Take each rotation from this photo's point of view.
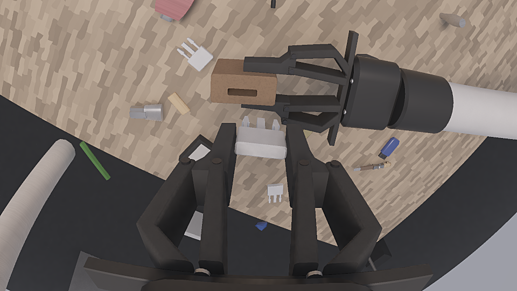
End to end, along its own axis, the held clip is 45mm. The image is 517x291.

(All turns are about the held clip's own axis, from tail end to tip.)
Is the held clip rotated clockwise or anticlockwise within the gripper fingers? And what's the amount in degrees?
clockwise, 6°
